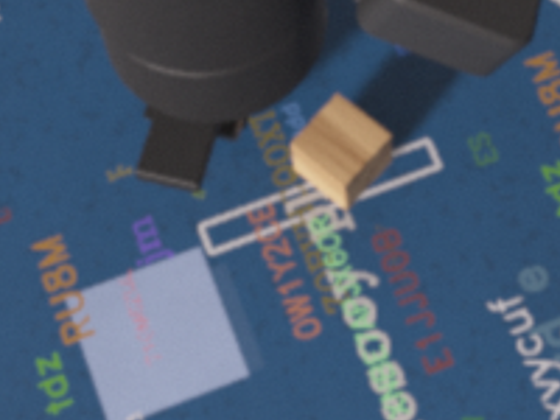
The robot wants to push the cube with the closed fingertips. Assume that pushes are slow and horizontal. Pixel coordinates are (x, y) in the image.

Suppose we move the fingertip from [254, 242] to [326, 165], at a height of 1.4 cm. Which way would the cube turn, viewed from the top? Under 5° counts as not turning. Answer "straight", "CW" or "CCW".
straight
